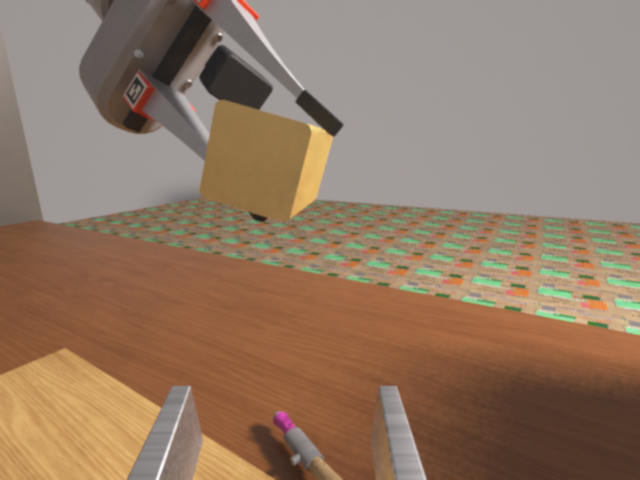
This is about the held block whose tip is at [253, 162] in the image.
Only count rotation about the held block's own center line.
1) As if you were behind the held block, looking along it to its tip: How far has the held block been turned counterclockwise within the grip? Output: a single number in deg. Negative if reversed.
-25
